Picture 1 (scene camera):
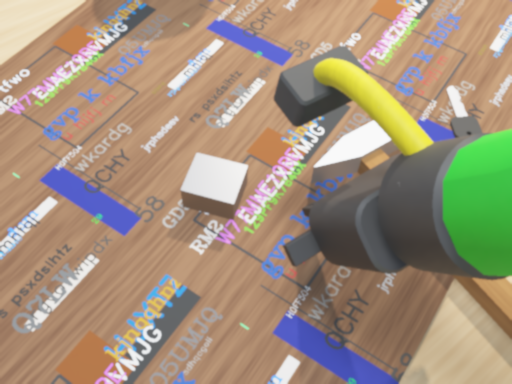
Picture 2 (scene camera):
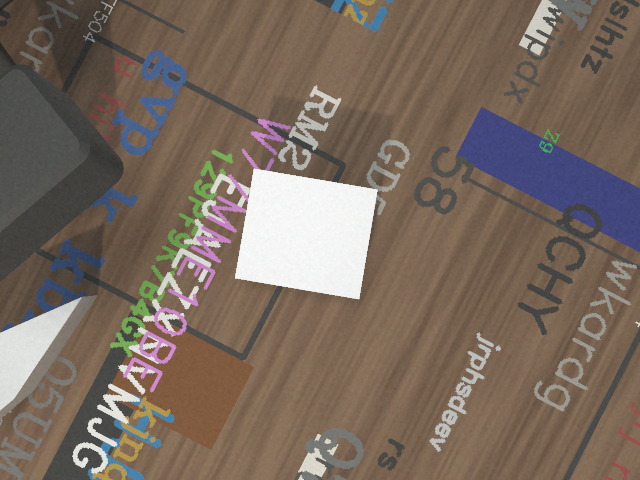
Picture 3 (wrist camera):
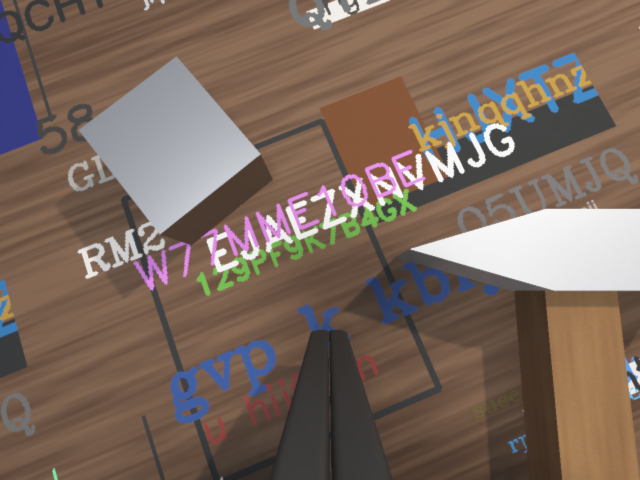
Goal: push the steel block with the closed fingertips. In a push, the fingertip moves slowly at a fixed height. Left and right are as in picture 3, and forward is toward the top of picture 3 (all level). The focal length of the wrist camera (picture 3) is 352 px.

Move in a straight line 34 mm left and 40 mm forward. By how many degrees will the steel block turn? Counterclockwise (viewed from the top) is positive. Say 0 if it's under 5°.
0
